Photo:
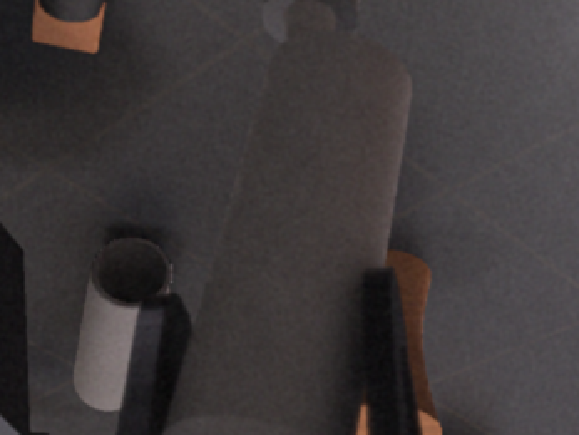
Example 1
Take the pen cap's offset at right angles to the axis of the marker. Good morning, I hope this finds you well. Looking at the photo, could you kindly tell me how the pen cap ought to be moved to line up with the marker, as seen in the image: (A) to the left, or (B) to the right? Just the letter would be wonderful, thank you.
A
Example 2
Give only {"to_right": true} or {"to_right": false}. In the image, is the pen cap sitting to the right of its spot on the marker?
{"to_right": true}
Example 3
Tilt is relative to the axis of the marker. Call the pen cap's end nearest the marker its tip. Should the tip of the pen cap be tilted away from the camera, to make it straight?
Yes
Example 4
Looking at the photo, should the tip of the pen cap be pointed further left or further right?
It should be pointed further left.
